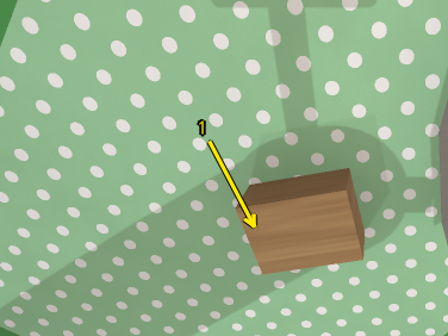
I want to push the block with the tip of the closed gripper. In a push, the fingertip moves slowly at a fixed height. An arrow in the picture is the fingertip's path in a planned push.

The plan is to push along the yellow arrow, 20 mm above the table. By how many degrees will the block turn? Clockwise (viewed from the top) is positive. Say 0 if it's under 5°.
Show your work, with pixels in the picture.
The push goes from (210, 142) to (254, 226).
In the picture, it goes mostly down.
The center of mass is at (305, 221). Projected to the push's height, it's at (303, 228).
The push's line passes left of the center of mass.
Pushing down, left of the center of mass, turns it counterclockwise.
Answer: -28
